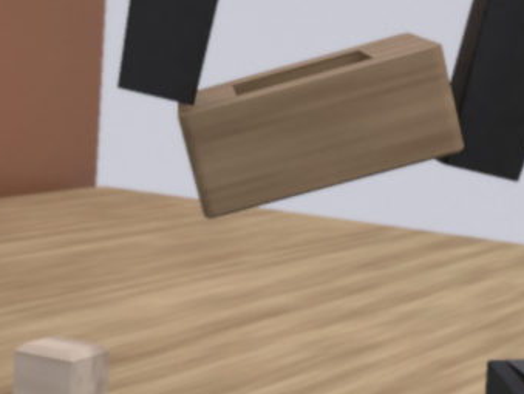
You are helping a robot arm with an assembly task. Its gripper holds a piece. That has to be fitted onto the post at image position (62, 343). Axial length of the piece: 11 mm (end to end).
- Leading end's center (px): (323,169)
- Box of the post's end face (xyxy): [24, 335, 100, 352]
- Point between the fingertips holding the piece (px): (314,131)
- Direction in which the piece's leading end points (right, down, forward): [0.27, 0.93, 0.27]
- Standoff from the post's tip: 12.8 mm
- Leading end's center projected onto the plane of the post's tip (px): (312,286)
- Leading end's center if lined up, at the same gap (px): (69,197)
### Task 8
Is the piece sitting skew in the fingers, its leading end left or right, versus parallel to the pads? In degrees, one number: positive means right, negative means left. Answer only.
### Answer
28
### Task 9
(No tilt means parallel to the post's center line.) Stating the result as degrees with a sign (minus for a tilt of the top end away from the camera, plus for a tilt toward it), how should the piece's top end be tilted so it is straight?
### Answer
-2°
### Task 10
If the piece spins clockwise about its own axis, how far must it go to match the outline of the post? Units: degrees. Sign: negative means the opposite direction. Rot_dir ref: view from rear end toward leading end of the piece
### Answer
30
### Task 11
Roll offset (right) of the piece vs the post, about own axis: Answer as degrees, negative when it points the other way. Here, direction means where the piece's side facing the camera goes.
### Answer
30
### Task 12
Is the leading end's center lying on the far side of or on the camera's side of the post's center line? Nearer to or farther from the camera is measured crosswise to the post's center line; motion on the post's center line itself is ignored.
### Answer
Far side
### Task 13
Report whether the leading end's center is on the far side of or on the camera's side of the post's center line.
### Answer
Far side
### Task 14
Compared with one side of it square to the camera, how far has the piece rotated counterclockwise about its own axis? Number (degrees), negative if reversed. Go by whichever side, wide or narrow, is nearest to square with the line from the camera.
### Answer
3
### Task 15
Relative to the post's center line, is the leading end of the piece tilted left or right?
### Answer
Right
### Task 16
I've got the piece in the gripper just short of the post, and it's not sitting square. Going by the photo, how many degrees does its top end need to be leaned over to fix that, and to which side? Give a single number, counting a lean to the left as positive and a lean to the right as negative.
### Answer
-19°
